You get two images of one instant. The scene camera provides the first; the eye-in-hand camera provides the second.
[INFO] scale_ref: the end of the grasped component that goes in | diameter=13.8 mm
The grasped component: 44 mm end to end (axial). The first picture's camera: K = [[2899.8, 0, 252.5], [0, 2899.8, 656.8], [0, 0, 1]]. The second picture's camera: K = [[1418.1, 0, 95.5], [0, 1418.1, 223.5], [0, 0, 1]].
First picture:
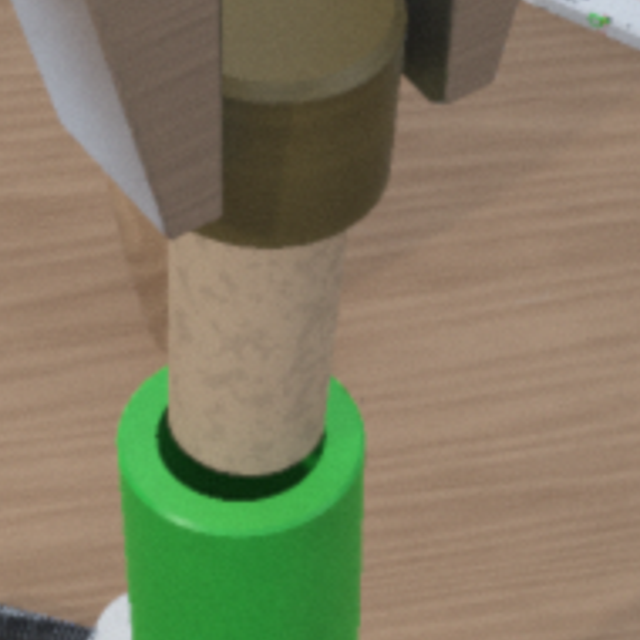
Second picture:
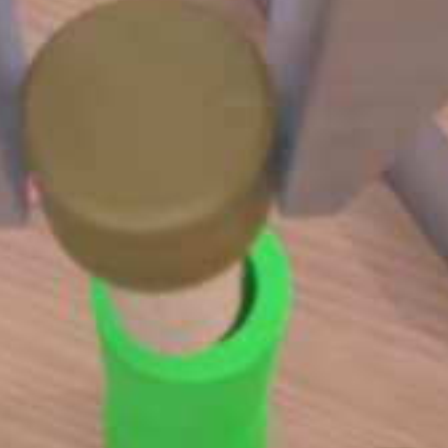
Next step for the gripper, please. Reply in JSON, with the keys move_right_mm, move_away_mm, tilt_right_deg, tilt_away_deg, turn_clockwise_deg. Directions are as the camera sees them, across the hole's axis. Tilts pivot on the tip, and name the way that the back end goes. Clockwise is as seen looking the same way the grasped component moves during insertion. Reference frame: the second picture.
{"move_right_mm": 1.3, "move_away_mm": 1.3, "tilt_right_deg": 3, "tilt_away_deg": -1, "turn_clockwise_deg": 0}
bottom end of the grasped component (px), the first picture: [246, 415]
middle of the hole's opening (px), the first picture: [240, 436]
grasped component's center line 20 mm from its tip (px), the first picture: [257, 241]
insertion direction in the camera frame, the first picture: [0.01, 0.59, 0.81]
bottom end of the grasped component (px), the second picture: [176, 293]
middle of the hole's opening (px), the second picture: [189, 283]
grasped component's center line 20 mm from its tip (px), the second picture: [164, 222]
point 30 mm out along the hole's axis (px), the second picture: [193, 169]
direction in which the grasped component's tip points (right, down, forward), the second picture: [0.11, 0.36, 0.93]
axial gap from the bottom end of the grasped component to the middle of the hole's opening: 0.5 mm
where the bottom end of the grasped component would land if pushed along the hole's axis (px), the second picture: [176, 295]
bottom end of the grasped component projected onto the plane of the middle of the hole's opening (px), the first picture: [246, 419]
